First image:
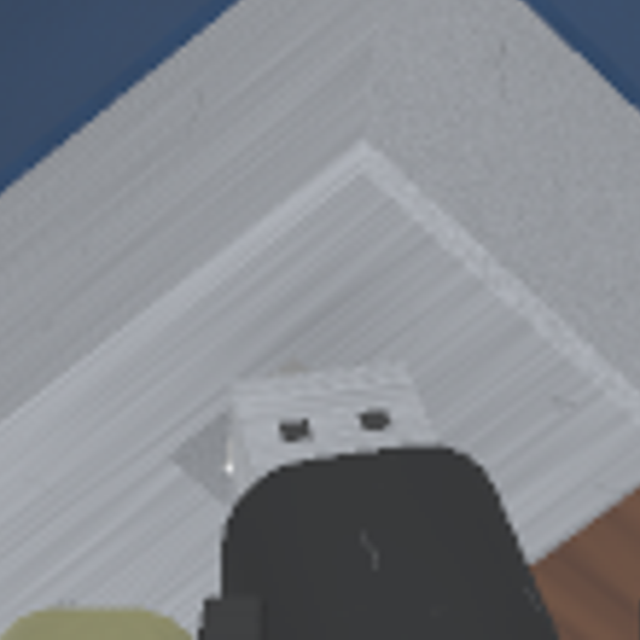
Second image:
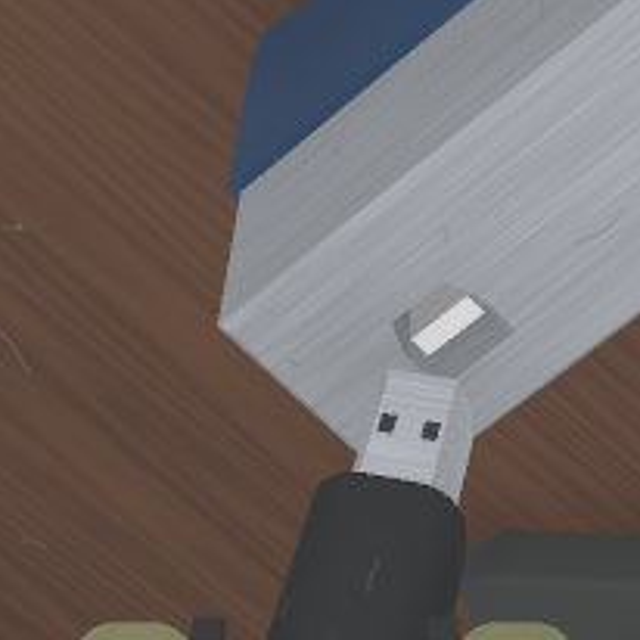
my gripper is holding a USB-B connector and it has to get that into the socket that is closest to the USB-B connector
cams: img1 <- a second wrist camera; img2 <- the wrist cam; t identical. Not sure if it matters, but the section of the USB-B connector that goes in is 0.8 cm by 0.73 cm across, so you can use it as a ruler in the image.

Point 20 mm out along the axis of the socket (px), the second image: (456, 488)
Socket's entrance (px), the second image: (447, 331)
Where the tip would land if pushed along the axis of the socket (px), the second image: (424, 372)

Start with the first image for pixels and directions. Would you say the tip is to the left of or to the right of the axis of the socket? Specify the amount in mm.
1.4 mm right

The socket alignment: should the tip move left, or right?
Left
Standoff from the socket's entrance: 4.1 mm

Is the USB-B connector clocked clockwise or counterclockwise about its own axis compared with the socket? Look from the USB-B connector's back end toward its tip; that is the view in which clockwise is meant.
Clockwise

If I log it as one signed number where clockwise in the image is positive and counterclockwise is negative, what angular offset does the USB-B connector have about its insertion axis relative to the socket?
42°
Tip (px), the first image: (318, 445)

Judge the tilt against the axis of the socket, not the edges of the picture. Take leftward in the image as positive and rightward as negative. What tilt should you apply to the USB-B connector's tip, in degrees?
-12°

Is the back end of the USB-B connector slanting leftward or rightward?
It slants rightward.
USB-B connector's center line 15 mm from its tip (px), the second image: (382, 556)
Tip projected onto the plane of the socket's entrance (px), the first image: (325, 384)
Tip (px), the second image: (425, 402)
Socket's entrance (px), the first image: (286, 456)
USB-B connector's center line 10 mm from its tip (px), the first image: (354, 554)

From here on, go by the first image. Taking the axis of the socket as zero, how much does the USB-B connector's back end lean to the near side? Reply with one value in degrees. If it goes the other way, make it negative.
15

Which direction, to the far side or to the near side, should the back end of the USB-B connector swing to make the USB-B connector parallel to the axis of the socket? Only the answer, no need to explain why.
Far side

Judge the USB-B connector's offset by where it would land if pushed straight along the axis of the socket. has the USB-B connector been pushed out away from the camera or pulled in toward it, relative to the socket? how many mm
pulled in toward the camera, 4.3 mm

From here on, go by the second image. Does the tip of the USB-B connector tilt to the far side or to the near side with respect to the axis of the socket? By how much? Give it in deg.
13° to the near side

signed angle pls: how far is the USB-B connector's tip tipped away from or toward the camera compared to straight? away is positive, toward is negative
-13°
